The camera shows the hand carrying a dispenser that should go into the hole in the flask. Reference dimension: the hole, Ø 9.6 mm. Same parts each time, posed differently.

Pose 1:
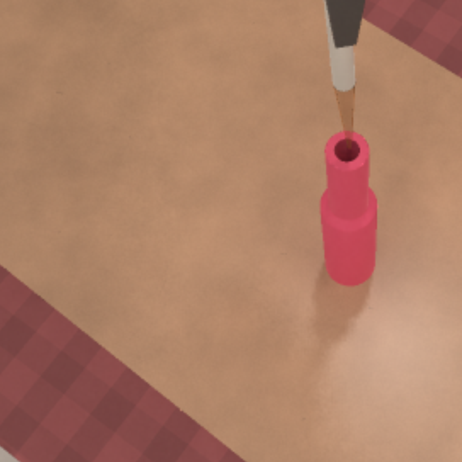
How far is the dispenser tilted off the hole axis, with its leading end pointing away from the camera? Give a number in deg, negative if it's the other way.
0

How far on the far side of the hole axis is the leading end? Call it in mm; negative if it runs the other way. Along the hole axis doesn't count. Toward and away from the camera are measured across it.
1.2

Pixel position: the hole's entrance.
[347, 150]

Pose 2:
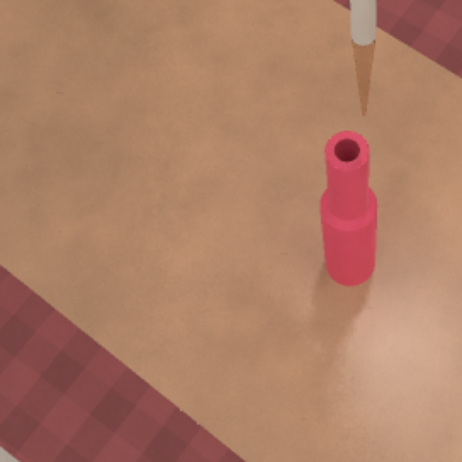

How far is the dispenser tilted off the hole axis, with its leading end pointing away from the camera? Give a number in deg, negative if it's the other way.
-2

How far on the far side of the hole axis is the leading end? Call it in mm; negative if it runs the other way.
2.3

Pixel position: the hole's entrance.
[347, 150]

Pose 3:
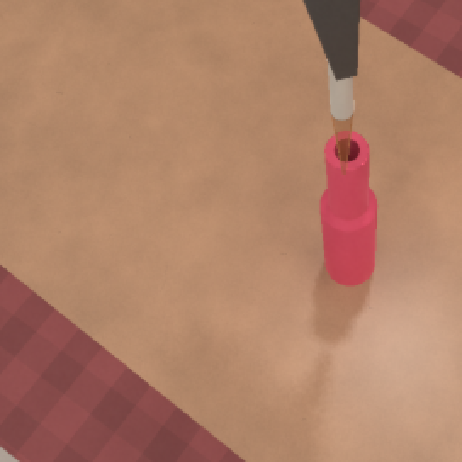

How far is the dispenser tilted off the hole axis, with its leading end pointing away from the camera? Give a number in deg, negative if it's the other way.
0

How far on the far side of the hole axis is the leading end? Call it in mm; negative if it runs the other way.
-10.0

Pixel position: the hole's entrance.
[347, 150]
